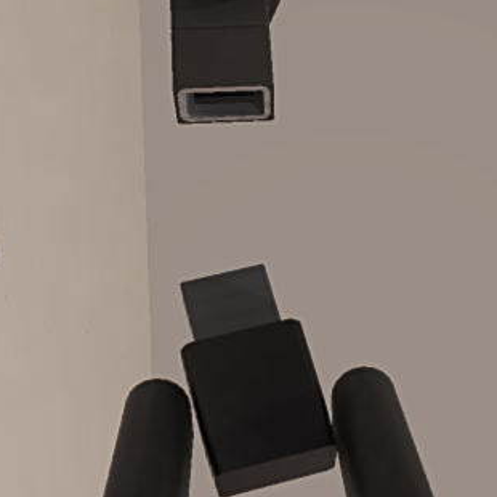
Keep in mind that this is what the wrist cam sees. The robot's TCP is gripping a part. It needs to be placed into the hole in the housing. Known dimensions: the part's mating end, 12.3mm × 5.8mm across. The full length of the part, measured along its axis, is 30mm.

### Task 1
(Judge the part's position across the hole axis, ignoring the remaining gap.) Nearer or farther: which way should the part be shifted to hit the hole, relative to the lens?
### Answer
Farther
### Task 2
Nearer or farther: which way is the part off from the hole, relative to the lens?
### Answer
Nearer
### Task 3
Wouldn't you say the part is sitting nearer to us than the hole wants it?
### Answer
Yes
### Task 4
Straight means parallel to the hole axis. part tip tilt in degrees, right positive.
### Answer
-12
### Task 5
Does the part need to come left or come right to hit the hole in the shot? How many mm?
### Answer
Right, 1.6 mm
